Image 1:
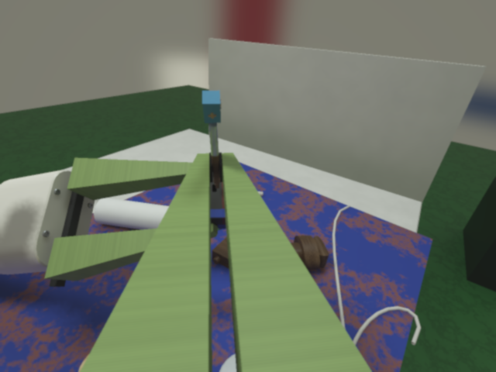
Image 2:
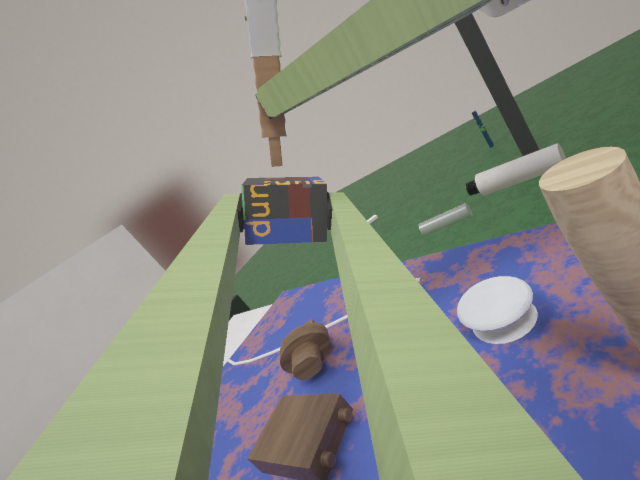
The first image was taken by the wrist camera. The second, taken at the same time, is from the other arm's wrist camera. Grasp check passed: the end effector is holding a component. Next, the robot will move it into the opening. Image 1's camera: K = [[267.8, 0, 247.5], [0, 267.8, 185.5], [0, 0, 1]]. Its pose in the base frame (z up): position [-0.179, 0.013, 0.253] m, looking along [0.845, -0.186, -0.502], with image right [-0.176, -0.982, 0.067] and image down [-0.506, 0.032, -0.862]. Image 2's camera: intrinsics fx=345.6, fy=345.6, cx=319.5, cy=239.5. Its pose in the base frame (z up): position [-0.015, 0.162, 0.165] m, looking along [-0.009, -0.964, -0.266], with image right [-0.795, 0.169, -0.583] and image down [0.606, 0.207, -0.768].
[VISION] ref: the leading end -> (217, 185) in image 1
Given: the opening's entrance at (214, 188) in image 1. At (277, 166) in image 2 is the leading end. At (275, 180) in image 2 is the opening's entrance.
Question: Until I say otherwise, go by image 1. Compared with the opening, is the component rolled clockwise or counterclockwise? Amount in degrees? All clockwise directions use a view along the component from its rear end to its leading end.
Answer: Hard to tell from this view: somewhere between 16° clockwise and 16° counterclockwise. I'd look again from closer, or from another side.
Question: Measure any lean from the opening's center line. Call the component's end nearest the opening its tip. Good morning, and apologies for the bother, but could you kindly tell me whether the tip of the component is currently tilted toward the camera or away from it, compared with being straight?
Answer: Toward
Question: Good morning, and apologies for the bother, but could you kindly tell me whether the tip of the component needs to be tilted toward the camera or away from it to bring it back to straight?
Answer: Away
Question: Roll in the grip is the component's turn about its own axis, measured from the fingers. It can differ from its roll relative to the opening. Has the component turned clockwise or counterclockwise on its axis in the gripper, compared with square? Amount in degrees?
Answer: Can't tell exactly from this view: probably between 14° clockwise and 19° counterclockwise. A closer look or another angle would help.
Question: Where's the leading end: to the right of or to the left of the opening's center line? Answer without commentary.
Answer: Right
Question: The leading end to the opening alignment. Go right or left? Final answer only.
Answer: Left
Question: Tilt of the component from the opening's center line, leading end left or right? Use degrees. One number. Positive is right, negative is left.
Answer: +1
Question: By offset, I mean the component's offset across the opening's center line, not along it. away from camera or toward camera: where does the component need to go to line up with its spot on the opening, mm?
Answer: away from camera, 0.8 mm
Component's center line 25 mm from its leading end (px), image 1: (215, 165)
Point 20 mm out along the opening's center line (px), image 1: (214, 175)
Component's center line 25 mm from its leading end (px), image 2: (271, 107)
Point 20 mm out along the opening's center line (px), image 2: (274, 134)
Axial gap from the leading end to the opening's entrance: 6.3 mm
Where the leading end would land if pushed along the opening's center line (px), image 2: (277, 180)
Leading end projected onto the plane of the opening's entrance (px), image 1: (217, 189)
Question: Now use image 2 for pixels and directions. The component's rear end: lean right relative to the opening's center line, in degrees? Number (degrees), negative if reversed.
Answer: -3
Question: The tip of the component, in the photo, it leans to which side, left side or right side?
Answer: right
